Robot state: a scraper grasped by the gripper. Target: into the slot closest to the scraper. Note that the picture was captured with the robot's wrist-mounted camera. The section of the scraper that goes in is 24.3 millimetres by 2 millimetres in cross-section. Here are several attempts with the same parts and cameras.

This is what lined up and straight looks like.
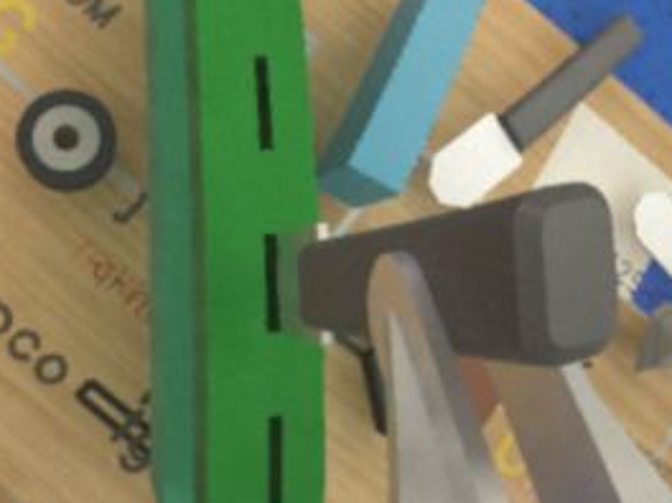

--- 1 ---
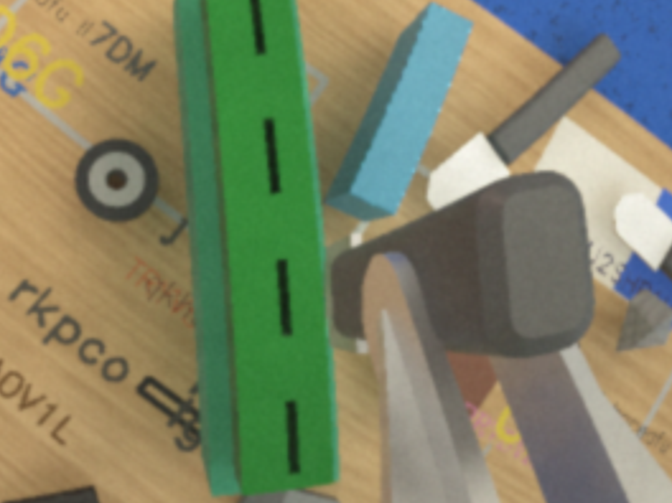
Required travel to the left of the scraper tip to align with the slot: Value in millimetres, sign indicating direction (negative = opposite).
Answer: 0
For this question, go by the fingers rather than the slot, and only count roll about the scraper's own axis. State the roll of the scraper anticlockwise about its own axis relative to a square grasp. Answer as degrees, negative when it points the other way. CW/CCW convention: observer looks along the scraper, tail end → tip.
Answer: 0
